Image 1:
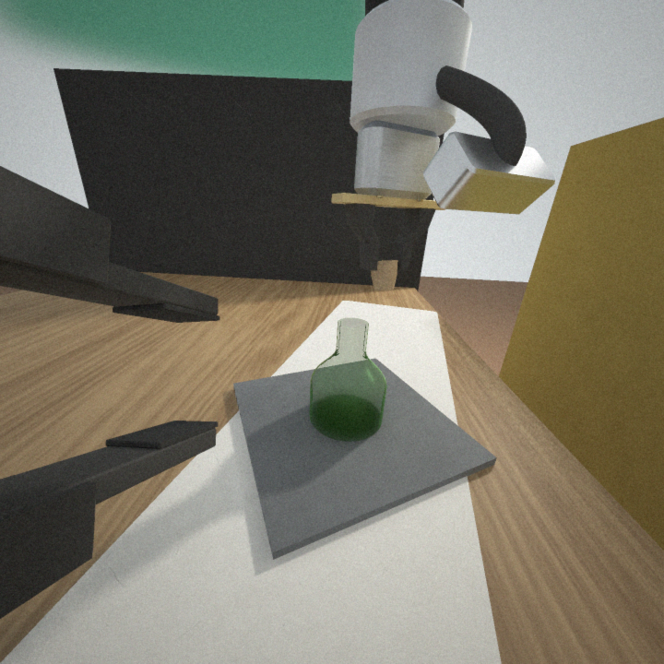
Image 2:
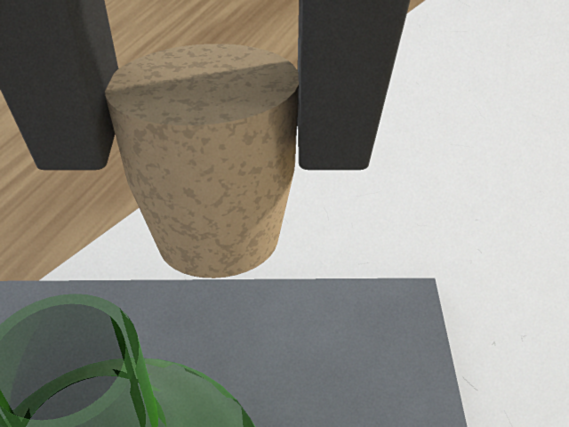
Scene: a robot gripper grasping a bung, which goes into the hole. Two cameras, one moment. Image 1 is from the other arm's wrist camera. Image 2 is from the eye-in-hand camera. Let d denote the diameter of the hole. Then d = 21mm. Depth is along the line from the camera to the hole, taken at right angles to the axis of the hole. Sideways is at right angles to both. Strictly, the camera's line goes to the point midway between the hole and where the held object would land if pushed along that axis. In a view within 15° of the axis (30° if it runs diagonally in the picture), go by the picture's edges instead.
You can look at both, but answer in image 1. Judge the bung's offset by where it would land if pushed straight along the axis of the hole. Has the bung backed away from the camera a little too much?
Yes

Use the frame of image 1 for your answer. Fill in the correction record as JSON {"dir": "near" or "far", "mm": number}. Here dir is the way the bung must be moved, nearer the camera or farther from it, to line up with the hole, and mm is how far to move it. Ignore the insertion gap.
{"dir": "near", "mm": 16}

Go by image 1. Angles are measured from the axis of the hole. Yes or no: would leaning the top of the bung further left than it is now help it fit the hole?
no

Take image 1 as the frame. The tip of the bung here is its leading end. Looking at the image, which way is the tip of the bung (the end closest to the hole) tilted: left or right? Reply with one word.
right

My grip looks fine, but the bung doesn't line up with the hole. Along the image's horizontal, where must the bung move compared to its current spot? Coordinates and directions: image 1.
To the left of it.

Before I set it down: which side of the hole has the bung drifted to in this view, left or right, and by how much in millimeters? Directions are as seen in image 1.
Right, 22 millimeters

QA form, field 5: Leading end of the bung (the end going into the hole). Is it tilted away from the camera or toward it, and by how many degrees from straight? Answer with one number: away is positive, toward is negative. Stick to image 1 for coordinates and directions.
-8°

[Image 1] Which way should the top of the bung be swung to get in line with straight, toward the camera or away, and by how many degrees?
Toward the camera, 8°
